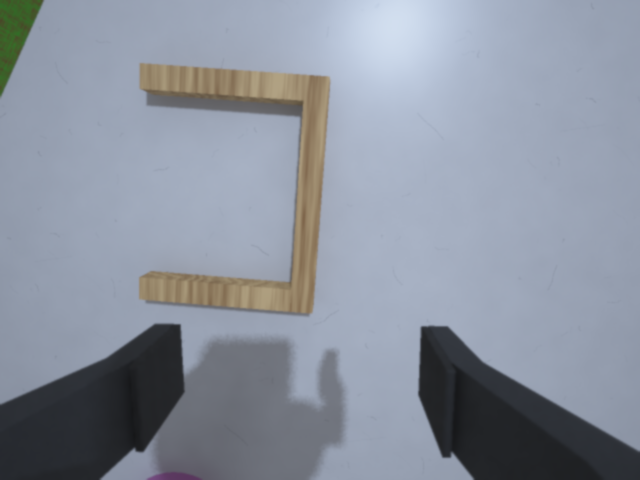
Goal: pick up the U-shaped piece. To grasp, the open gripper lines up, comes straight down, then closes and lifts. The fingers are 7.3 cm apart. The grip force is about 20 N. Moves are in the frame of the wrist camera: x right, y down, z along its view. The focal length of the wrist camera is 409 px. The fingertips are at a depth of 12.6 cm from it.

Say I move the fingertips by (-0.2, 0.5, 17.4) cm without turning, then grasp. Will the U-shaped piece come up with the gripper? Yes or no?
No
